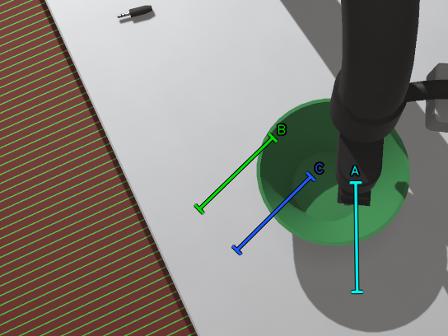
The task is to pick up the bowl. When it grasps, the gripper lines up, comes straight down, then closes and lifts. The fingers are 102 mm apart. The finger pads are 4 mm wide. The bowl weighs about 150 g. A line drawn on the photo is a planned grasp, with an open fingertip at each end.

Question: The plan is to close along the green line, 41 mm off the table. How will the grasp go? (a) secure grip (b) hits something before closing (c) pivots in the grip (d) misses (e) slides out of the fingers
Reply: b
